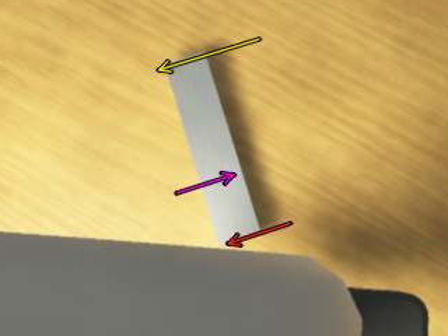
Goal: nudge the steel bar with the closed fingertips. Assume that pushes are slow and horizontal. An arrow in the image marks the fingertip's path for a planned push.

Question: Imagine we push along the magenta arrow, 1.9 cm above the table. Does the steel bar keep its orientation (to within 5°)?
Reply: No
